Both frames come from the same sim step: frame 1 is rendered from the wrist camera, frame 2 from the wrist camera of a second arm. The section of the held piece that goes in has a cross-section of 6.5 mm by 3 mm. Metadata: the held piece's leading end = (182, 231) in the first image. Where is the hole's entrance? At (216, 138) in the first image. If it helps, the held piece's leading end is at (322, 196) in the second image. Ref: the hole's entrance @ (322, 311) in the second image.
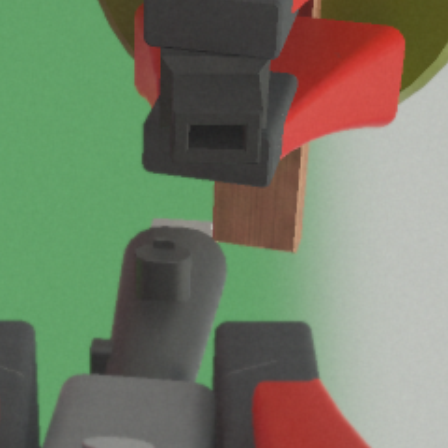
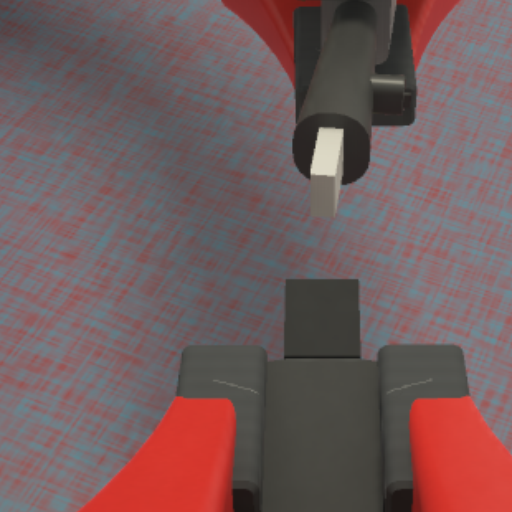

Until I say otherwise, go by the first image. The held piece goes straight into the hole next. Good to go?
No. Tilt the held piece's rear end 6° right and 7° farther from the camera, pivoting on its tip. Move the held piece 4 mm right. Then slide it straight in.
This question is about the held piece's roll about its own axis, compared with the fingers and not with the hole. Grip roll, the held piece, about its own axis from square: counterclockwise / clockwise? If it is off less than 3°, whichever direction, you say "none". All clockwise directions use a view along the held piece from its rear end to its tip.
none
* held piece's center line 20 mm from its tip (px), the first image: (163, 317)
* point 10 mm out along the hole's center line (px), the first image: (219, 178)
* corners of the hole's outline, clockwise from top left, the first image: (189, 126), (245, 126), (243, 150), (188, 149)
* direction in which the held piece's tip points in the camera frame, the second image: [-0.14, 0.69, -0.72]
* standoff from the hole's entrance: 22 mm
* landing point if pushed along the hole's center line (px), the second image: (322, 338)
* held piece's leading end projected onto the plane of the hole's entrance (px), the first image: (181, 137)
